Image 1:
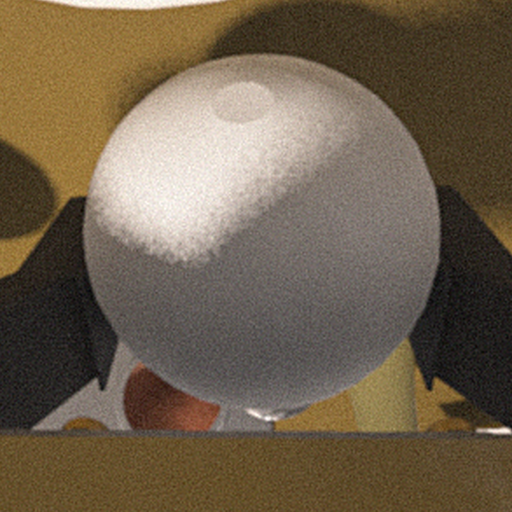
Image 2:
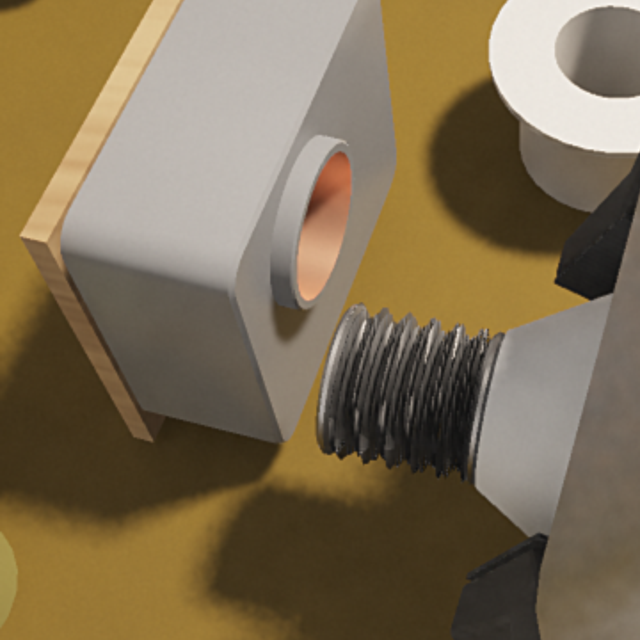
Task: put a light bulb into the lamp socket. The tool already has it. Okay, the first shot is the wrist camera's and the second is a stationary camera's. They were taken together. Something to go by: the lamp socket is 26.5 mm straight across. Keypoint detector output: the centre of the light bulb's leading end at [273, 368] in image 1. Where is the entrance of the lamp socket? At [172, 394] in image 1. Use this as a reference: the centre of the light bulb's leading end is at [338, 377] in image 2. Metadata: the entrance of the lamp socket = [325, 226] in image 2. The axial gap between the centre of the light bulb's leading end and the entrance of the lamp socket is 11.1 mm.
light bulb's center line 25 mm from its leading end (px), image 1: [268, 322]
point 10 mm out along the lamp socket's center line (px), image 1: [167, 379]
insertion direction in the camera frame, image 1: [0.08, 0.63, 0.77]
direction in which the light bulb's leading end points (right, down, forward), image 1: [0.13, 0.63, 0.76]
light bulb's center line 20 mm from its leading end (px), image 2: [457, 401]
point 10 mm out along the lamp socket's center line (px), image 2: [380, 238]
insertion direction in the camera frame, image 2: [-0.97, -0.23, 0.10]
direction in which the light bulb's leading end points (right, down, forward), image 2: [-0.98, -0.19, 0.07]
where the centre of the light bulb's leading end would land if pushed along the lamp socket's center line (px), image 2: [273, 362]
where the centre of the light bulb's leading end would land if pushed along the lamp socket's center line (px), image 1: [273, 385]

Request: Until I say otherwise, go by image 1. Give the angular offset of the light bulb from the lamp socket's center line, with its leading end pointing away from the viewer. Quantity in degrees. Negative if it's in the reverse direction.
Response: -1

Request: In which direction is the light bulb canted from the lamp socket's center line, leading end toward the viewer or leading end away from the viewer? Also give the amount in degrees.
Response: toward, 1°

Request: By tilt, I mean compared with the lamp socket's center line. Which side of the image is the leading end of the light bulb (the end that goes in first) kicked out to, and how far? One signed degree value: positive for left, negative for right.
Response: -3°

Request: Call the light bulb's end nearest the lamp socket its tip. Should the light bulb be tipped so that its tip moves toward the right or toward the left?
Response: Its tip should move toward the left.
